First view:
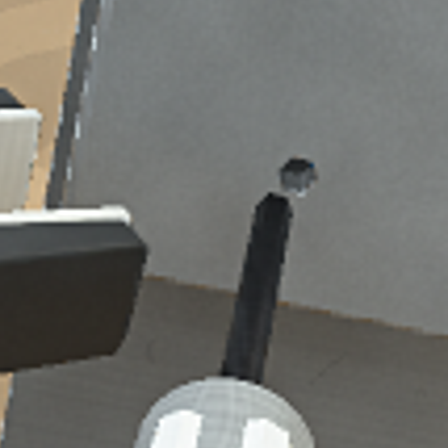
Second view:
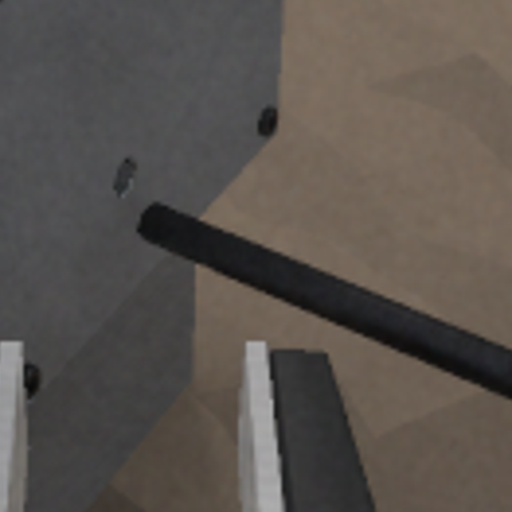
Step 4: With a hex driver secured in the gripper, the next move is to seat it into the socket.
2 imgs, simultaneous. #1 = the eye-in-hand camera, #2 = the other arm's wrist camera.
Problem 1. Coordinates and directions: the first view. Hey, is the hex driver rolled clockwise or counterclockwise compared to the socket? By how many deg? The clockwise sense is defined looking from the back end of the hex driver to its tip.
Hard to tell from this view: somewhere between 17° clockwise and 12° counterclockwise. I'd look again from closer, or from another side.
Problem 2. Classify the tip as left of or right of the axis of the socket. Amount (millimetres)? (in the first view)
3 mm left
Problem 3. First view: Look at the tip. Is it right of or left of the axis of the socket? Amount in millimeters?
3 mm left
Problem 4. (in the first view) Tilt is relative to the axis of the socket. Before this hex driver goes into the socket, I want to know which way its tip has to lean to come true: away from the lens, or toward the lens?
Toward the lens
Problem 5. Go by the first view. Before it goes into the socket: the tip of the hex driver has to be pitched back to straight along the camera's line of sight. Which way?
Toward the lens
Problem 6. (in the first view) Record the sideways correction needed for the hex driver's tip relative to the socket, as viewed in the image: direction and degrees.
Left, 6°
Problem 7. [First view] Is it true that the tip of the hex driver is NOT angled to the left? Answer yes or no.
yes
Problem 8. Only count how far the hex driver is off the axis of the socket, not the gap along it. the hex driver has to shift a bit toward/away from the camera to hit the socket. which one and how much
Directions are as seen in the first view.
toward, 2 mm
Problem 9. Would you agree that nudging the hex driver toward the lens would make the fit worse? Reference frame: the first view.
No
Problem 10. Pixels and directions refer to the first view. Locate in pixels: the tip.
[274, 208]
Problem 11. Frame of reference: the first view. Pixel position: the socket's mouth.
[297, 175]
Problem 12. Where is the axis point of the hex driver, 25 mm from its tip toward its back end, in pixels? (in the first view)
[256, 302]
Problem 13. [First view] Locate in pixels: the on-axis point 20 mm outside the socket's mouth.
[303, 251]
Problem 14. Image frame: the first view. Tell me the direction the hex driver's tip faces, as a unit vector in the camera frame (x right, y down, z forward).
[0.14, -0.62, 0.77]
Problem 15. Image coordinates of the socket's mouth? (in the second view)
[125, 177]
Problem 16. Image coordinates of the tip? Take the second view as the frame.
[147, 220]
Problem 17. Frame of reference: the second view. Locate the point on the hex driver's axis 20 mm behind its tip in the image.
[304, 286]
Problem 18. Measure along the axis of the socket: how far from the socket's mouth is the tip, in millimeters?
4 mm
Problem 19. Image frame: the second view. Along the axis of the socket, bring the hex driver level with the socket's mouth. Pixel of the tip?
[115, 209]
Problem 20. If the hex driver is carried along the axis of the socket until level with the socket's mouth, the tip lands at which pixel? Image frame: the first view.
[273, 193]
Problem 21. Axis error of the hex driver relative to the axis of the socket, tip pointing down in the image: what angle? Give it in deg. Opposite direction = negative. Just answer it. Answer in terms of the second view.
-4
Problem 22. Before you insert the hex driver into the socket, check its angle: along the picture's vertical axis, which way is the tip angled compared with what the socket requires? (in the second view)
Up
